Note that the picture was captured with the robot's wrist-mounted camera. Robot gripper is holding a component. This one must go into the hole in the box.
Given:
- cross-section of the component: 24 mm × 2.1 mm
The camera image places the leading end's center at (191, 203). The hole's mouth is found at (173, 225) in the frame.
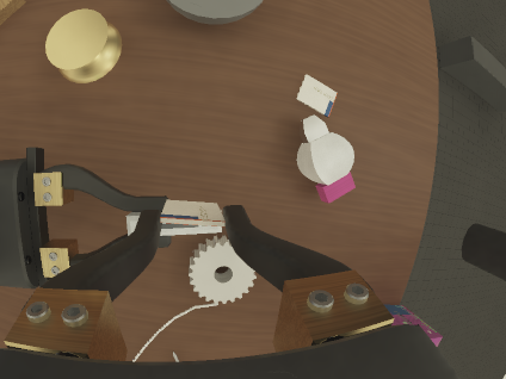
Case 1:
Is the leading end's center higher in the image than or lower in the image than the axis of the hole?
Higher
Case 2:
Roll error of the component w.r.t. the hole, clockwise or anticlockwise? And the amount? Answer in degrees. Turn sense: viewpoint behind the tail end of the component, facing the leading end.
Clockwise, 7°
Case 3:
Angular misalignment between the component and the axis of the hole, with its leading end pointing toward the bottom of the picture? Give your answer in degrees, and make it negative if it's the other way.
-5
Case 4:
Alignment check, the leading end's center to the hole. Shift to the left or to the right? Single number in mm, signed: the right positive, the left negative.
-8.9
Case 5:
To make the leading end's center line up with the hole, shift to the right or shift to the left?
Left
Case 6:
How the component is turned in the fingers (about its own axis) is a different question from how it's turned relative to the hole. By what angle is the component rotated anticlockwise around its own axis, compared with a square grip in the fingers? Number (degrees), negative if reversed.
-7
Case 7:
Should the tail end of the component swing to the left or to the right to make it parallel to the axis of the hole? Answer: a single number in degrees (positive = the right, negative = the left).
0
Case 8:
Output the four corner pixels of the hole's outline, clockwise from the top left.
(148, 224), (198, 221), (198, 227), (149, 229)
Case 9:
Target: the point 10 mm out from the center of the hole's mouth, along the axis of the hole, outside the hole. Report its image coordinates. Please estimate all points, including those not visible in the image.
(172, 230)
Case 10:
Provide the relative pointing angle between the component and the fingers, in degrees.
10°
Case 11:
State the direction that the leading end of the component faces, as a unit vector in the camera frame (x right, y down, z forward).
[-0.03, -0.21, 0.98]
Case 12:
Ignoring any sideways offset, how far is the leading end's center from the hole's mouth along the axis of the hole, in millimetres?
Can't tell exactly when looking along the axis: about 0 to 9 mm. A look from the side would help.
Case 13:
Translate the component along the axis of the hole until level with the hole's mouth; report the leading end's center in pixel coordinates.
(191, 203)
